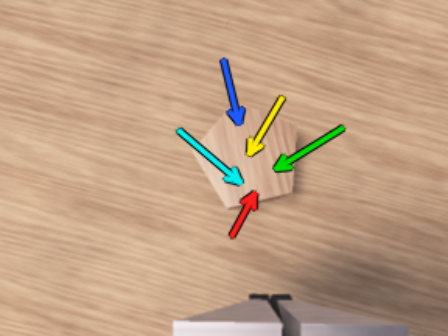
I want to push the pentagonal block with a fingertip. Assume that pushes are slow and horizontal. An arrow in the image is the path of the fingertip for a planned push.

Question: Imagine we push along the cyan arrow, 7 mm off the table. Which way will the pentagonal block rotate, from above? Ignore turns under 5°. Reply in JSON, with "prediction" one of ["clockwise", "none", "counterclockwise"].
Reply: {"prediction": "counterclockwise"}
